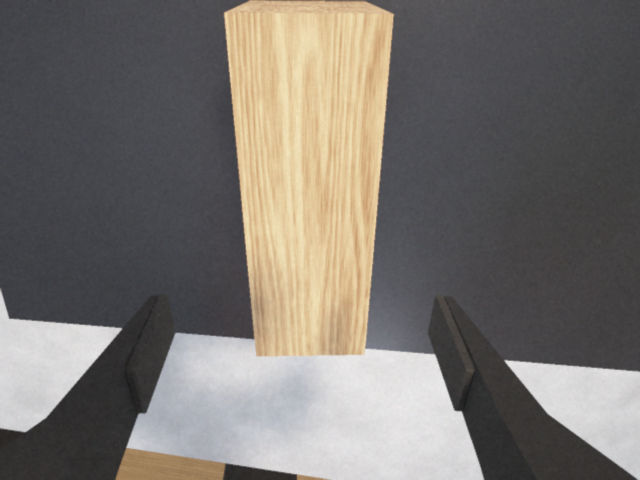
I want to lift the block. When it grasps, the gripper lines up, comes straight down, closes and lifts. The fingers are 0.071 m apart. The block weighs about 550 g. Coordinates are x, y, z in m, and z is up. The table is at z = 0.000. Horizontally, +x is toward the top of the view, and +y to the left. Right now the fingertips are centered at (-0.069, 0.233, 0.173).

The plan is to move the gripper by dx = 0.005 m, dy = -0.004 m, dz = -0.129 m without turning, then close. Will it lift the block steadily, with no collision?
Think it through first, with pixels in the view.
Open fingertips: (242, 141) and (379, 143)
Their height above the table: 0.044 m
Way in: clear.
The fingers overlap it by 0.043 m from their tips.
Width at the pads: 0.061 m
Once gripped, the pads press on it head-on.
Weight: about 550 g
Center of mass: (309, 183), 0.024 m horizontally from the middle of where it's gripped
The pads can hold that.
Answer: Yes.

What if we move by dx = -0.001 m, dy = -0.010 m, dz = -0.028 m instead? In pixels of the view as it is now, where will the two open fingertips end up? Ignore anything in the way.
(225, 259) and (440, 260)

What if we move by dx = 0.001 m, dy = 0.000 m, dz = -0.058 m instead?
(211, 211) and (394, 213)

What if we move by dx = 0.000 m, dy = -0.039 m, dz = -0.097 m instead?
(310, 173) and (462, 175)

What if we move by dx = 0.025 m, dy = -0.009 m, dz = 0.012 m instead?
(181, 263) and (500, 264)

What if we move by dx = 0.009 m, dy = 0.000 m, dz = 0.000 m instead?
(166, 285) and (435, 286)

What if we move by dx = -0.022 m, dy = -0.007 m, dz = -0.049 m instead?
(232, 274) and (410, 275)
